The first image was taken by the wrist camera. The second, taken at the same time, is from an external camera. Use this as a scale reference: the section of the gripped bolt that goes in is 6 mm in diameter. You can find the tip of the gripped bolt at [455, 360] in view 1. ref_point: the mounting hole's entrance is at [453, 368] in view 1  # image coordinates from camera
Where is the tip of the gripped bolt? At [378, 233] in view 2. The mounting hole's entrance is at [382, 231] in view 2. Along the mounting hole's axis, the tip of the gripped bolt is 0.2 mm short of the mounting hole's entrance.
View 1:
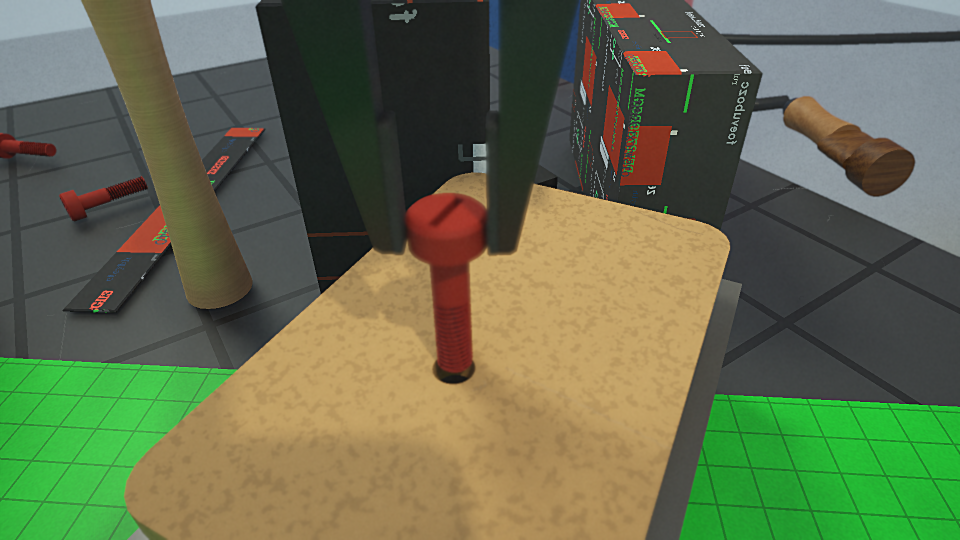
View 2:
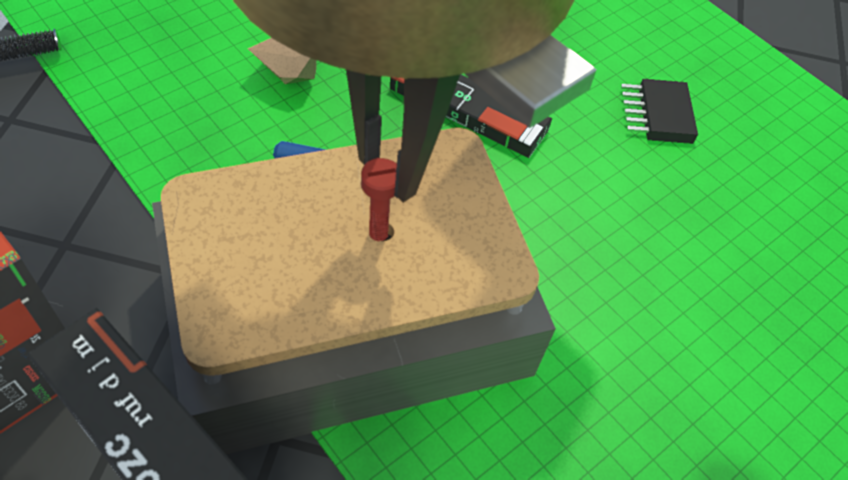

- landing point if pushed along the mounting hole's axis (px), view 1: [455, 360]
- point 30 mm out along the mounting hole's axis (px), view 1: [444, 213]
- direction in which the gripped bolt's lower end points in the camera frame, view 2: [-0.08, 0.57, 0.82]
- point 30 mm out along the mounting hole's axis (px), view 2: [386, 168]

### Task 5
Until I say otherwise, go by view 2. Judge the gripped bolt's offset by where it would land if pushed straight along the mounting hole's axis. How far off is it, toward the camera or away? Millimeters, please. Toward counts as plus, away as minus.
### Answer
+1 mm

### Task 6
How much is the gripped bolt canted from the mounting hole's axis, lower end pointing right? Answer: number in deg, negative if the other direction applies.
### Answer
-0.2
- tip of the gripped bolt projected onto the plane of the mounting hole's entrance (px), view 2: [378, 234]
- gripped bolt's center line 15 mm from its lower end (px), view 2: [380, 203]
